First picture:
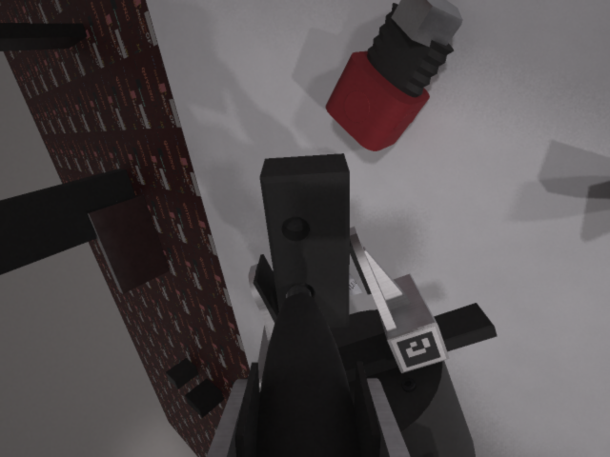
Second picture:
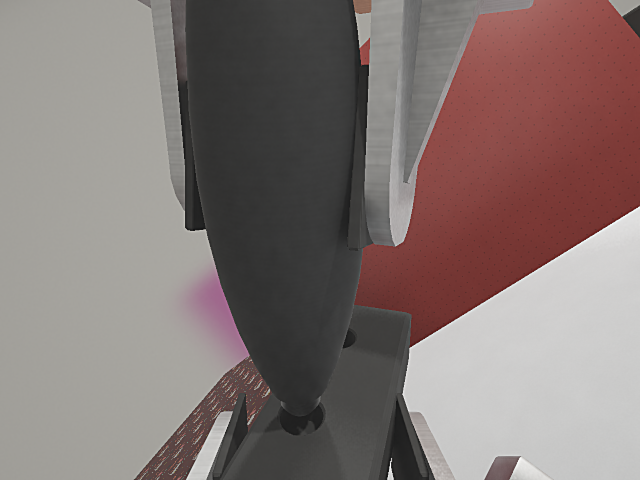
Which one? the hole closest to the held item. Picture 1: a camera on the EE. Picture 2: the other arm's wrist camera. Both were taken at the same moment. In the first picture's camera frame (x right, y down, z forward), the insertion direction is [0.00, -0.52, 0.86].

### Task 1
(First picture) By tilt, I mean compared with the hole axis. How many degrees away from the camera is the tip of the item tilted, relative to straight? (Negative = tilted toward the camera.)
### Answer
-5°
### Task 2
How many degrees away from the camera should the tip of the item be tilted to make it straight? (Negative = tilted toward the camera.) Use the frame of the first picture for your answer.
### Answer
5°
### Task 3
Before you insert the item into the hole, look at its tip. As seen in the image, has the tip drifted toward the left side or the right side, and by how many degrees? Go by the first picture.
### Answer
The left side, 3 degrees
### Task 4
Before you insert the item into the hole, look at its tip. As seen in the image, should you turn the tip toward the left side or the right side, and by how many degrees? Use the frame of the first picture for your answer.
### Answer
The right side, 3 degrees
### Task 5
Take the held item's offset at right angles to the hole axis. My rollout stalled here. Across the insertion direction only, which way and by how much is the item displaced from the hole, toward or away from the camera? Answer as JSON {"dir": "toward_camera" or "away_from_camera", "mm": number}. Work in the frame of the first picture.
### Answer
{"dir": "toward_camera", "mm": 2}
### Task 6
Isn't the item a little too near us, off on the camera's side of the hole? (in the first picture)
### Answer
Yes
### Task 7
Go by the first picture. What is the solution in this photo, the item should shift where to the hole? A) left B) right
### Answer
B
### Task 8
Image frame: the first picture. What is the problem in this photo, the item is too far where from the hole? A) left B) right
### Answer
A
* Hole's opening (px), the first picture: (301, 293)
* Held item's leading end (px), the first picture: (298, 291)
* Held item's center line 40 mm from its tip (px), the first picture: (306, 423)
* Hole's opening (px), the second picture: (301, 414)
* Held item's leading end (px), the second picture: (300, 401)
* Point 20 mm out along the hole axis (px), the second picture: (293, 323)
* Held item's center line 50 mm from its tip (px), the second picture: (280, 130)
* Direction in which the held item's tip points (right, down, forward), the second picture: [0.03, 0.89, 0.46]
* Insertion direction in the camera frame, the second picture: [0.04, 0.93, 0.37]
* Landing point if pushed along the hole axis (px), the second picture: (301, 405)
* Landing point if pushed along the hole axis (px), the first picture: (298, 289)
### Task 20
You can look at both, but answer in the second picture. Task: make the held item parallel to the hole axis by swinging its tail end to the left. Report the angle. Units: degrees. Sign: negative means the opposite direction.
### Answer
0
